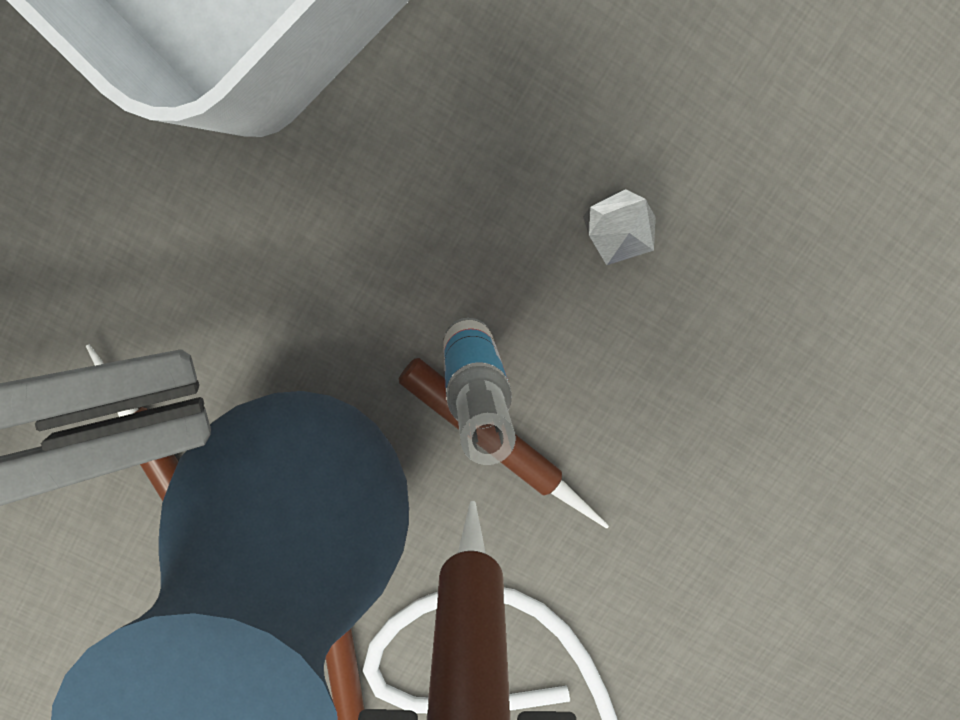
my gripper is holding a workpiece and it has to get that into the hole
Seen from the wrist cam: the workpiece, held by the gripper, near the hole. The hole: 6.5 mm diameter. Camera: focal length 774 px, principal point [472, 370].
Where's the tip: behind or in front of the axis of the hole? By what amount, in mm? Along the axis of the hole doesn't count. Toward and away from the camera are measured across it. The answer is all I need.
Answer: Behind, 7.5 mm
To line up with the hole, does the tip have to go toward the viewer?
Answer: Yes
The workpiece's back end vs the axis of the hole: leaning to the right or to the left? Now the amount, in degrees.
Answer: Left, 4°
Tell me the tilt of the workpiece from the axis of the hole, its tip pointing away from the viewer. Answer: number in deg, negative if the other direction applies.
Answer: -3
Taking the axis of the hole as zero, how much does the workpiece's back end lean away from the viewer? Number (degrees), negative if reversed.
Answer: 3
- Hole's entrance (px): [487, 439]
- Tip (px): [472, 503]
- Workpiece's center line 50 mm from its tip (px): [469, 687]
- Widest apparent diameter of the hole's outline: 32 px
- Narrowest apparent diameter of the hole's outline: 30 px
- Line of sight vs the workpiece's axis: 28°
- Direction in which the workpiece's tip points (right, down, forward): [0.01, -0.31, 0.95]
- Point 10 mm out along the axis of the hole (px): [491, 456]
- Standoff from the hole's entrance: 13.3 mm
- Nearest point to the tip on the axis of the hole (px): [492, 462]
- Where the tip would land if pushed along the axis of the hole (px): [469, 476]
